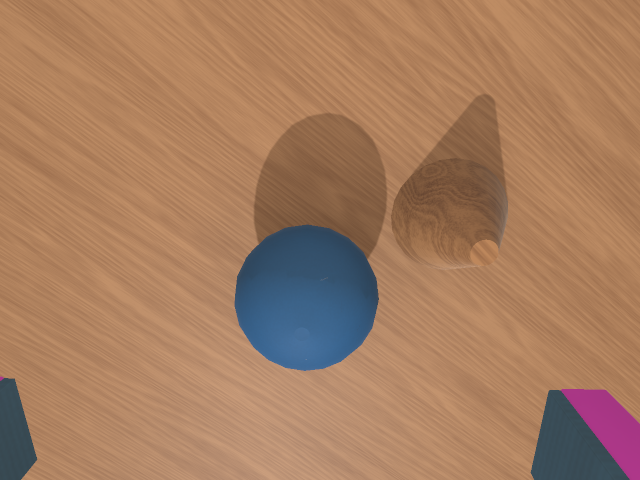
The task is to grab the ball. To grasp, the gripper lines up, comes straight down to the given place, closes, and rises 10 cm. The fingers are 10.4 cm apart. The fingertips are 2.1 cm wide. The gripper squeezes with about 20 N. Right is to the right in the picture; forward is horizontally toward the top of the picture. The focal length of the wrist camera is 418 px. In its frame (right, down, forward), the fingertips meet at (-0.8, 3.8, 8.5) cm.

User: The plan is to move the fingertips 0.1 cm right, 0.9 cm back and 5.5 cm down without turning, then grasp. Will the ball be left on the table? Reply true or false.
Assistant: true

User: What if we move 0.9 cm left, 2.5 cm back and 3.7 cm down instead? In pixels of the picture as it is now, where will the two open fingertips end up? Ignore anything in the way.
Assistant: (99, 396) and (437, 404)

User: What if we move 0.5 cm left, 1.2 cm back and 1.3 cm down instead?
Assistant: (54, 421) and (483, 431)

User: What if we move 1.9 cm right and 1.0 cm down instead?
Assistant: (139, 388) and (602, 399)
